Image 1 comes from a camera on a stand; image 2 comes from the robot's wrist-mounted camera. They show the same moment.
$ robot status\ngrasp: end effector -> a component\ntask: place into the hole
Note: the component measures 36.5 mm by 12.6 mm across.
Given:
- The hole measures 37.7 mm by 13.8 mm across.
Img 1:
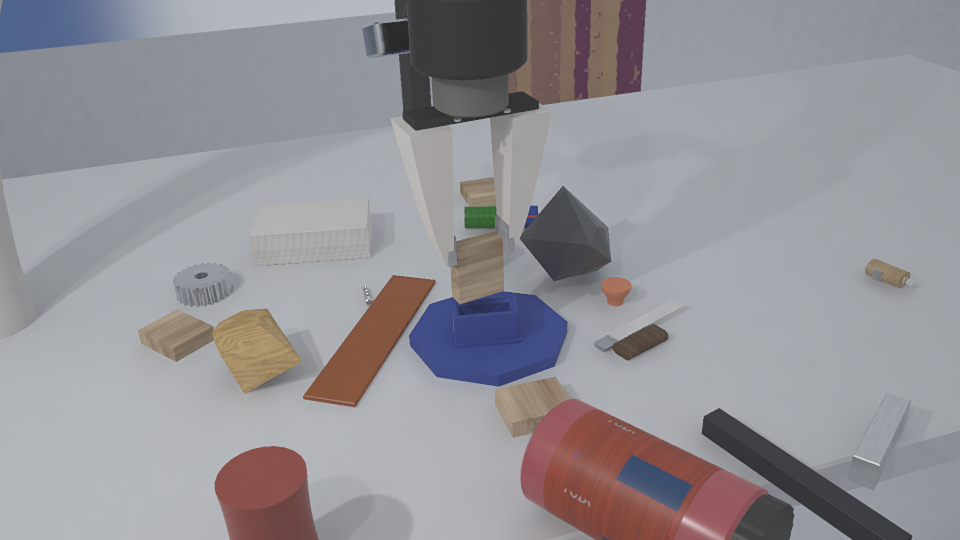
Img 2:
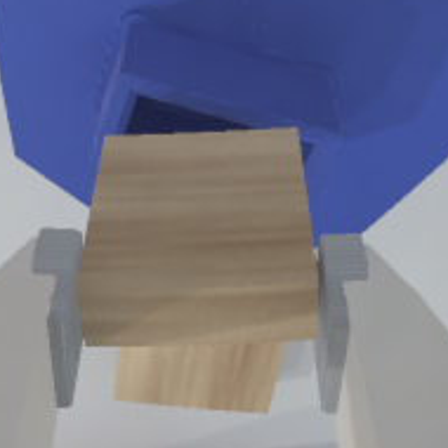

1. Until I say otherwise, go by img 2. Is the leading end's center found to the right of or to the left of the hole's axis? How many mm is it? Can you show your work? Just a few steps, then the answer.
Leading end at (202, 159), hole at (216, 152)
Gap along the axis ≈ 9.3 mm
Pushed straight in, it lands at (203, 133)
Its miss has a component of 13.8 px left
Scale that way ≈ 4.97 px/mm
Offset = 13.8 / 4.97 = 2.8 mm
Answer: 2.8 mm left
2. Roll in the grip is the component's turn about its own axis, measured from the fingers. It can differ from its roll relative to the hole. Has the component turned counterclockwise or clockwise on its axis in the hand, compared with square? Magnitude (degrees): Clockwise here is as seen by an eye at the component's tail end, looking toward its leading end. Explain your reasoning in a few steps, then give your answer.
Across its leading end, its midline runs from (108, 163) to (297, 154)
Square in the fingers, that would run from (107, 156) to (297, 160)
So it's rolled about 5° counterclockwise
Answer: 5° counterclockwise
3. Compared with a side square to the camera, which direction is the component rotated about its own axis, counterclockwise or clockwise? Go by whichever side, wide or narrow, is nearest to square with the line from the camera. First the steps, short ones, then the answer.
Across its leading end, its midline runs from (108, 163) to (297, 154)
Square to the camera, that would run from (107, 156) to (297, 161)
So it's rolled about 5° counterclockwise
Answer: Counterclockwise
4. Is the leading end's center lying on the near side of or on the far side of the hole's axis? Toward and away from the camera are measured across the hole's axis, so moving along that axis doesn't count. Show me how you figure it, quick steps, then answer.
Img 2: leading end at (202, 159), hole at (216, 152)
Img 1: leading end at (478, 293), hole at (484, 306)
Let g be the gap along the axis, d the offset away from img 2's camera, and s the offset to the right in img 2
s ≈ -2.8 mm
In img 2 it looks 1.4 mm out along the axis: 0.55 g + 0.83 d + 0.01 s = 1.4
In img 1 it looks 9.5 mm out along the axis: 0.85 g - 0.48 d + 0.21 s = 9.5
Solving: g = 9.3 mm, d = -4.5 mm
Answer: Near side
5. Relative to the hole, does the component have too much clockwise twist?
No.
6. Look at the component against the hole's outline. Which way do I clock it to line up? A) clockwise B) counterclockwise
A
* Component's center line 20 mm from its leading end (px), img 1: (477, 270)
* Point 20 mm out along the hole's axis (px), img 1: (483, 283)
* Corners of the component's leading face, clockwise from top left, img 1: (452, 296), (495, 283), (504, 290), (459, 304)
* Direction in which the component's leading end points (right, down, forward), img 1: [0.04, 0.87, 0.49]
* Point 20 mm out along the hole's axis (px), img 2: (217, 211)
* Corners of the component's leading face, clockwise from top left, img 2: (104, 135), (297, 127), (298, 181), (111, 189)
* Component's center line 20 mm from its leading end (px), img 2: (201, 223)
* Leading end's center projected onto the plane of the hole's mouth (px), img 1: (478, 304)
